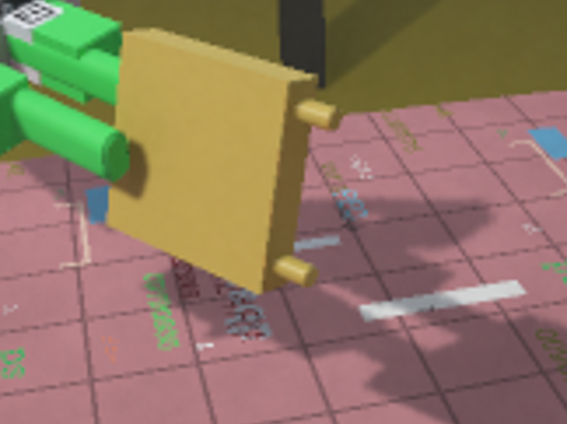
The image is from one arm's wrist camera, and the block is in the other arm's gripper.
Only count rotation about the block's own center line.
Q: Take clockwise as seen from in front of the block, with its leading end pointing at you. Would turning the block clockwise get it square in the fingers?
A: No

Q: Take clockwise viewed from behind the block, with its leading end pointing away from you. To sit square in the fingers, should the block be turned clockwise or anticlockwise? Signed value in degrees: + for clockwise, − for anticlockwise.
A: 20

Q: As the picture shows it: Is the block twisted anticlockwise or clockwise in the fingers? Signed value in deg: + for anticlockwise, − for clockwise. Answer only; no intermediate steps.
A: -20

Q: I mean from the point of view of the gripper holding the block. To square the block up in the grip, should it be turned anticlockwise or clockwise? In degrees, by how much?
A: Clockwise, 20°
